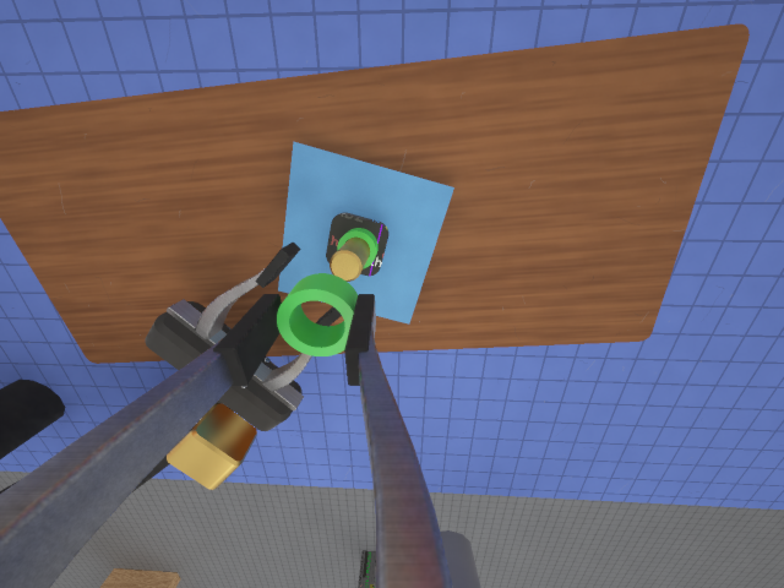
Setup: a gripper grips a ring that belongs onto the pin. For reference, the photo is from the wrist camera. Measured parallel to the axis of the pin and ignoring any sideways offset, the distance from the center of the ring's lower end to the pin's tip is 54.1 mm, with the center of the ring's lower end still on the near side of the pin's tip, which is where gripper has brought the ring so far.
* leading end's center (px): (325, 305)
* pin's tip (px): (345, 267)
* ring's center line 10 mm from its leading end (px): (320, 318)
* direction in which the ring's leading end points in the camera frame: [-0.01, -0.44, 0.90]
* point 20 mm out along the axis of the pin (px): (337, 278)
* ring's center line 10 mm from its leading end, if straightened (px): (318, 316)
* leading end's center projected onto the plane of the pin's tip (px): (350, 267)
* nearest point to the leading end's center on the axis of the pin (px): (318, 305)
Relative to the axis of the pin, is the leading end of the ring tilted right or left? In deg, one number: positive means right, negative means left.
-3
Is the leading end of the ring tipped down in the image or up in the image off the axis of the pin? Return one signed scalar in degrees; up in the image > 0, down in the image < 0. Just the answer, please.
4
